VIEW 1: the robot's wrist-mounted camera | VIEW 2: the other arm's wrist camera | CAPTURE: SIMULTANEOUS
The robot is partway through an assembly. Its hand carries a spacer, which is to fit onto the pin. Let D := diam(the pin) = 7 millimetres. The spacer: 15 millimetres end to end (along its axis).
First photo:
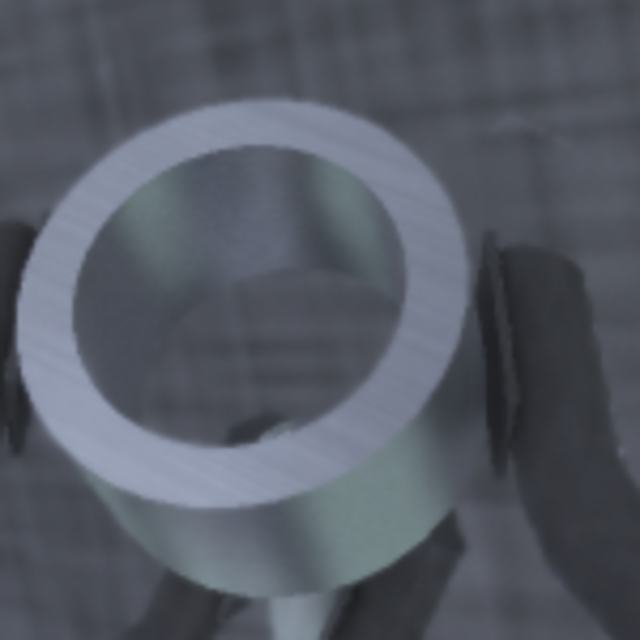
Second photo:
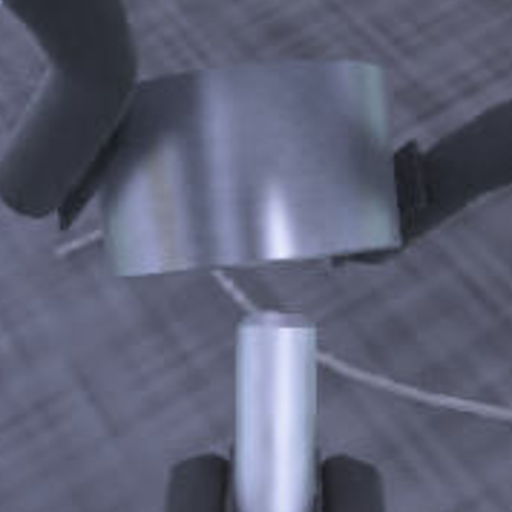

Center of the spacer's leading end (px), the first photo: (286, 399)
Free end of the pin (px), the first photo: (302, 461)
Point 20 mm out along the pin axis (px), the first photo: (291, 314)
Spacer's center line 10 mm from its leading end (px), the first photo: (254, 326)
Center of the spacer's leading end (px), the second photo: (255, 263)
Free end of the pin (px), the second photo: (277, 313)
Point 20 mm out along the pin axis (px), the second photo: (280, 77)
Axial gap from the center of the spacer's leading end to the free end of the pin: 4.3 mm
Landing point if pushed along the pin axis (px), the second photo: (255, 313)
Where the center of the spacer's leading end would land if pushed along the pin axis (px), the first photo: (289, 427)

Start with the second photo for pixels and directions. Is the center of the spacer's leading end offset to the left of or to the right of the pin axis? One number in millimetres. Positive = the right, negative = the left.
-1.9

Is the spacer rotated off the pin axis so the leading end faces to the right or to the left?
Right

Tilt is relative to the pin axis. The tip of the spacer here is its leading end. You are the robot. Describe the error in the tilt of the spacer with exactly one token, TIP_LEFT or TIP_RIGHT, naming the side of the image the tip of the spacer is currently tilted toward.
TIP_RIGHT

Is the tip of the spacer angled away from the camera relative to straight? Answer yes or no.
yes

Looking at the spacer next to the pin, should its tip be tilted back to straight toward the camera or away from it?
Its tip should be tilted back toward the camera.

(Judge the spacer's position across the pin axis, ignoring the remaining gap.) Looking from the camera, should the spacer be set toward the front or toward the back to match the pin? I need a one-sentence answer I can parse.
It should be set toward the front.

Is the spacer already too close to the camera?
No

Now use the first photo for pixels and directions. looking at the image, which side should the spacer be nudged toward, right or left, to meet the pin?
right

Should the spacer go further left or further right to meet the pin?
right
